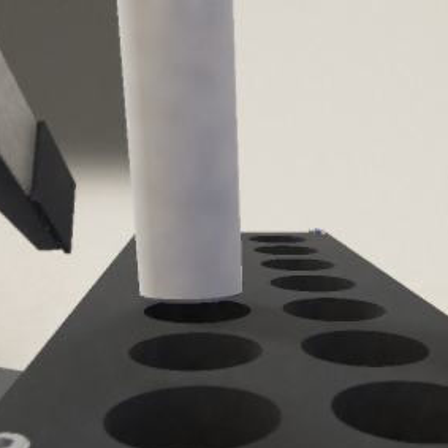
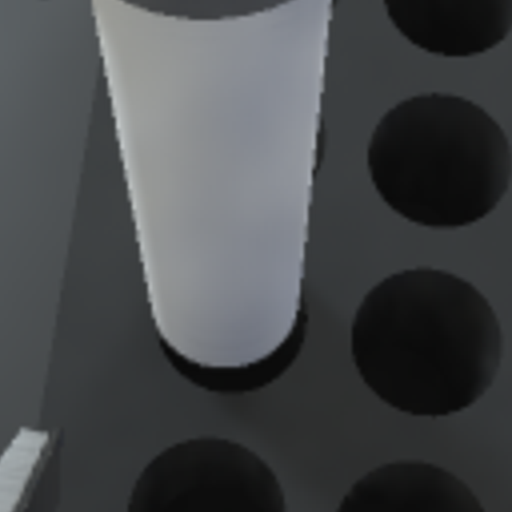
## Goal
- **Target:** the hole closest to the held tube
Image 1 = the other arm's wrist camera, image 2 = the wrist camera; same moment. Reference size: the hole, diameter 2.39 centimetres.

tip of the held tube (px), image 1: (192, 296)
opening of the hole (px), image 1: (198, 310)
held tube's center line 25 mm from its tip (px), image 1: (185, 179)
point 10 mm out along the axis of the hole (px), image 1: (196, 265)
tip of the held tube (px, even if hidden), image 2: (225, 299)
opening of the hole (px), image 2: (231, 318)
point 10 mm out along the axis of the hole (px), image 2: (231, 300)
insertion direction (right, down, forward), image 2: [-0.03, 0.30, 0.95]
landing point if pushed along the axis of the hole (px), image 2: (225, 304)
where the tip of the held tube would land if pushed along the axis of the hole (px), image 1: (192, 308)

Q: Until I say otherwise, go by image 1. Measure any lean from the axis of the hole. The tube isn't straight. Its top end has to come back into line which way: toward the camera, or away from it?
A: toward

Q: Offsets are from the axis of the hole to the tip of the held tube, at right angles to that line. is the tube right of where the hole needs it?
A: no

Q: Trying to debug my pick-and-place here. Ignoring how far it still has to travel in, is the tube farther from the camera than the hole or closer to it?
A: Farther

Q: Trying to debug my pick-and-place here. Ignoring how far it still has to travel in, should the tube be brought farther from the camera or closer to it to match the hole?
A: Closer

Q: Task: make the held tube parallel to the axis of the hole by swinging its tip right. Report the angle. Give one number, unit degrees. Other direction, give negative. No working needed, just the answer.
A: -1
